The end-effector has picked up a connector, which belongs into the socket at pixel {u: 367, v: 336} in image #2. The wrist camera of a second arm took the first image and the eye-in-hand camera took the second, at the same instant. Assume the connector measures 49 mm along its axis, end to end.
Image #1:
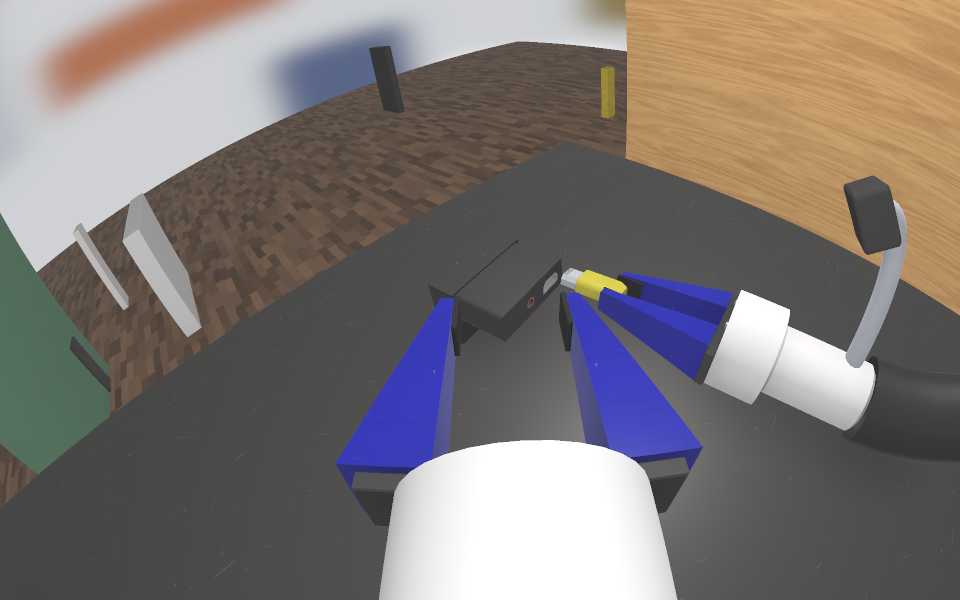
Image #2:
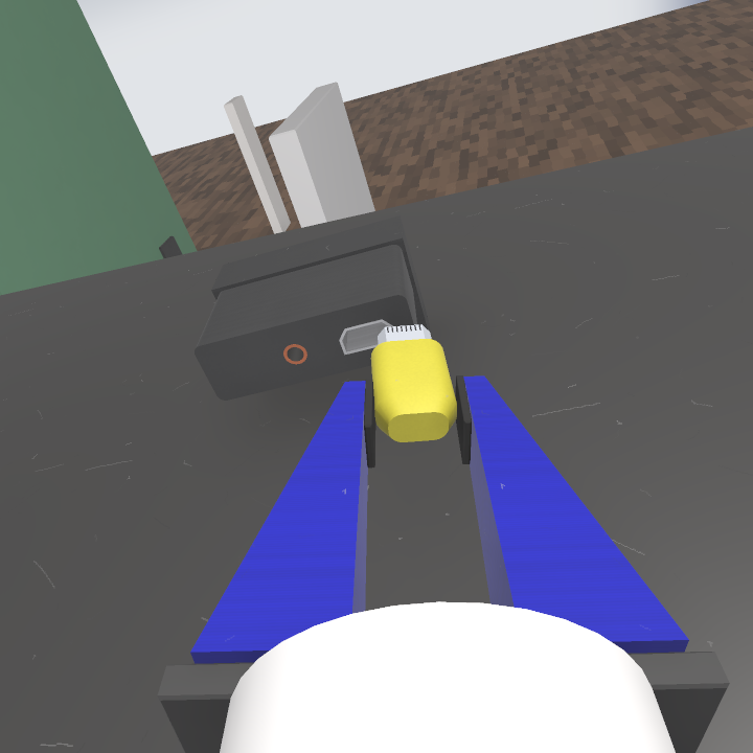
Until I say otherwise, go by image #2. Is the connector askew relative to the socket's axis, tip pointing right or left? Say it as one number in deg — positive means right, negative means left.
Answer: -2
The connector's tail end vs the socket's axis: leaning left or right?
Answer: Right
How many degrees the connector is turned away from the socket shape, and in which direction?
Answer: 13° clockwise
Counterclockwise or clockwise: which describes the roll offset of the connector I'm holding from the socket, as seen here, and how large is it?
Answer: Clockwise, 13°.
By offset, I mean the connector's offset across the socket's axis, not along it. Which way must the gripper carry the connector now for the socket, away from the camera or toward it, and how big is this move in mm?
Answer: Away from the camera, 3.5 mm.
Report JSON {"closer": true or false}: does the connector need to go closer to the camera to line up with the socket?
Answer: {"closer": false}
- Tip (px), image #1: (566,275)
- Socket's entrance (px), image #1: (550,282)
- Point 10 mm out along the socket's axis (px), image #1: (561,286)
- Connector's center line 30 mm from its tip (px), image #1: (600,287)
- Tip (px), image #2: (403,335)
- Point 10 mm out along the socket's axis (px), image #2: (367,351)
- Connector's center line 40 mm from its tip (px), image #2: (415,407)
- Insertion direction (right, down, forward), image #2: [-0.01, -0.57, 0.82]
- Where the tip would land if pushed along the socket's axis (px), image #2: (402,326)
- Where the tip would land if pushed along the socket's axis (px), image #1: (559,272)
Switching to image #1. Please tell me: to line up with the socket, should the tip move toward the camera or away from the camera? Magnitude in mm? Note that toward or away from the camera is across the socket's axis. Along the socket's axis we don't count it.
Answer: Toward, 8.9 mm
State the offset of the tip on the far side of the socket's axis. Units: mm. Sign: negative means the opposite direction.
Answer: 8.9
